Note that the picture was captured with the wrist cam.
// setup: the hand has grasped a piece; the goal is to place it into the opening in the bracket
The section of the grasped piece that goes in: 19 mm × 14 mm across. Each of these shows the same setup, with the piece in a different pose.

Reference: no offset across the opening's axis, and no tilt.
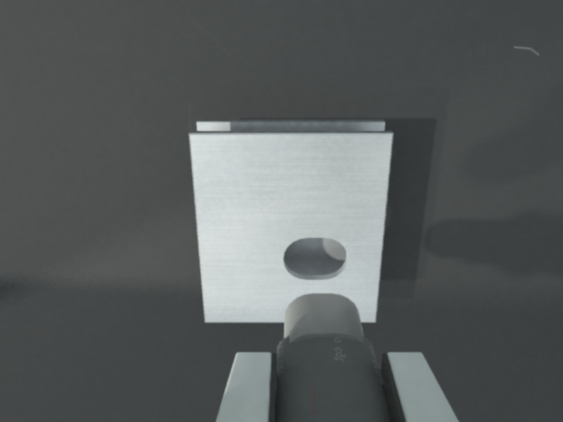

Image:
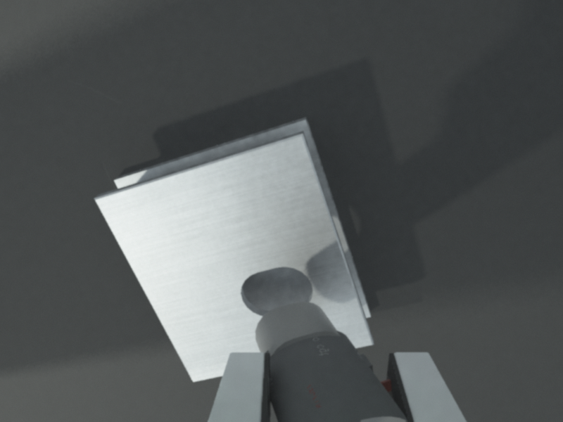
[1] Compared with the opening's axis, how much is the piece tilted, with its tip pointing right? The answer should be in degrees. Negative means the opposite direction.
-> -18
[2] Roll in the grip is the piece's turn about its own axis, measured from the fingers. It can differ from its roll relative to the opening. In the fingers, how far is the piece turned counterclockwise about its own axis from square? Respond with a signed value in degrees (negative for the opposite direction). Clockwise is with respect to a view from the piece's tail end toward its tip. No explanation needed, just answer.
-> +9
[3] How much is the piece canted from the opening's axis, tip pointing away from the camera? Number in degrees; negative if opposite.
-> +12

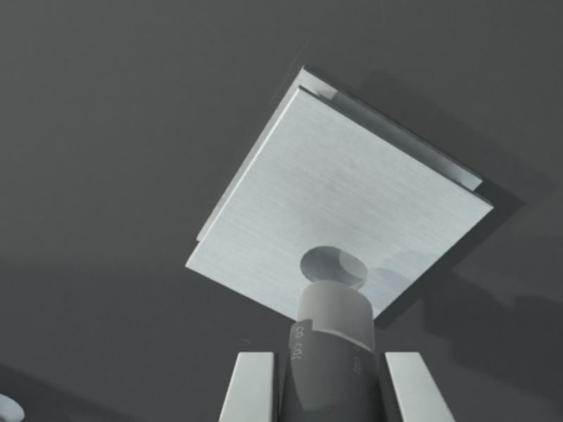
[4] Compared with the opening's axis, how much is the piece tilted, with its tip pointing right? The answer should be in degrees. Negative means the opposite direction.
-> 0
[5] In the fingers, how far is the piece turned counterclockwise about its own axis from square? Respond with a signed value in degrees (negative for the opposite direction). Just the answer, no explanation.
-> -29
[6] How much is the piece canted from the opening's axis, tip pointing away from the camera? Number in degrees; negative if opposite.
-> 0

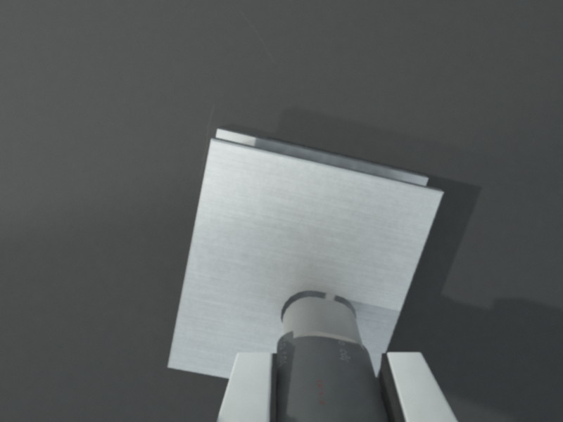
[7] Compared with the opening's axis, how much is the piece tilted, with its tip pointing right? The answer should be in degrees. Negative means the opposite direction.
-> 0
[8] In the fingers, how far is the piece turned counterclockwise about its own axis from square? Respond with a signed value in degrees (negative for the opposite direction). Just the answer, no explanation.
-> -14
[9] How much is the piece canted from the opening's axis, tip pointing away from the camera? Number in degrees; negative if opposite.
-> 0
